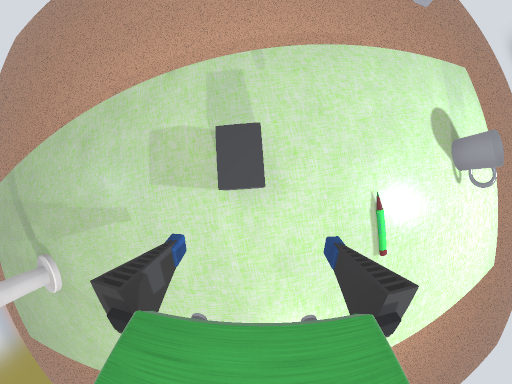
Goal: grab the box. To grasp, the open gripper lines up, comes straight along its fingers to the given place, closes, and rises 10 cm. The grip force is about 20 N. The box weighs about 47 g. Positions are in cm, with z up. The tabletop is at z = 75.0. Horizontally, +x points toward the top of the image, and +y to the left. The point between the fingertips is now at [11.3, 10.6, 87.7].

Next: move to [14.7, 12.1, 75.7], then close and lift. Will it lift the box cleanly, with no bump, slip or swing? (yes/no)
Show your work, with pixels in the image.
Open fingertips: [206, 193] and [281, 194]
Their height above the table: 0.7 cm
Way in: clear.
The fingers overlap it by 0.6 cm from their tips.
They meet a corner or a slope.
That's too steep for friction to hold.
Answer: no
